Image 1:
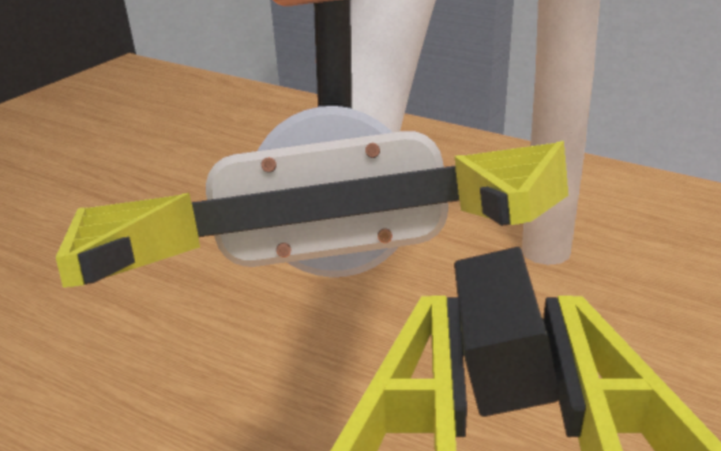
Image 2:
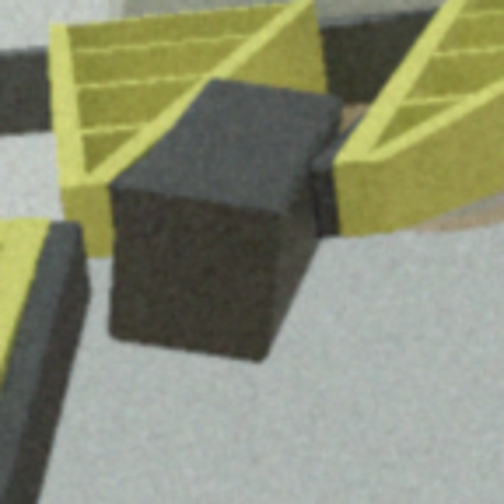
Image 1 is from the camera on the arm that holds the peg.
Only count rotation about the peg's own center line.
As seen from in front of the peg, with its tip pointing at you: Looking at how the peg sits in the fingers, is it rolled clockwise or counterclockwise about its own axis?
Clockwise
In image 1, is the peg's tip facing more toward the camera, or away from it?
Away
